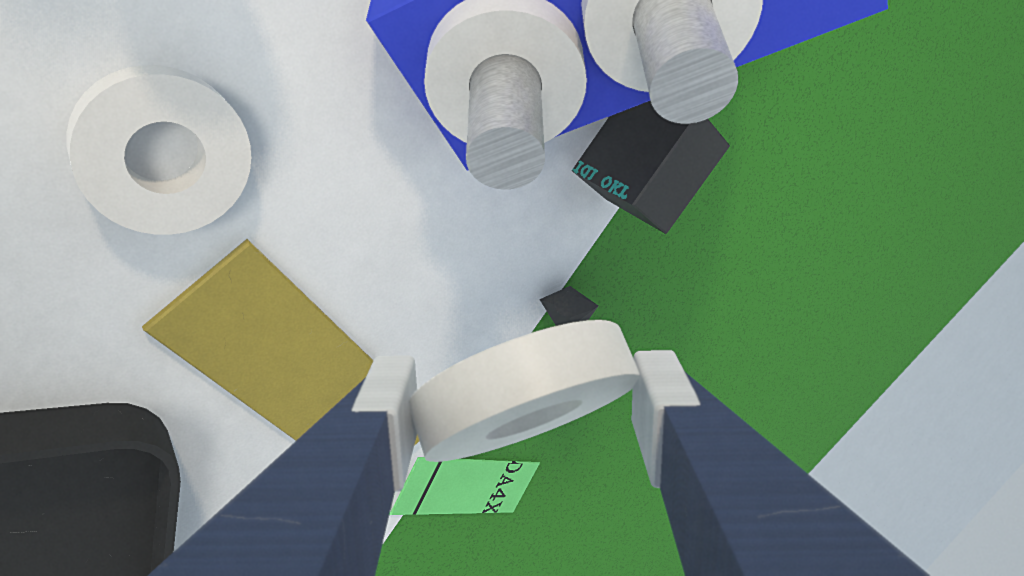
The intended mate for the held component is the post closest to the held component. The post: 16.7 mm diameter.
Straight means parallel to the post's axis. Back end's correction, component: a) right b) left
b
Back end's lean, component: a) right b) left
a
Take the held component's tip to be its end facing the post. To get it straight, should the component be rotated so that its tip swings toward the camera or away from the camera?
Away from the camera
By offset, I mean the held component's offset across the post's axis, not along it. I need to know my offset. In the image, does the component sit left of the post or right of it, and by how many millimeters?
Right of it, 1.6 mm
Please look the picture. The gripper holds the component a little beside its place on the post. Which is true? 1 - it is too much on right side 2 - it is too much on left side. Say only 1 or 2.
1
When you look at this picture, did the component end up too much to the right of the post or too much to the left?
right
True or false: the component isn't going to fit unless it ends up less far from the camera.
True
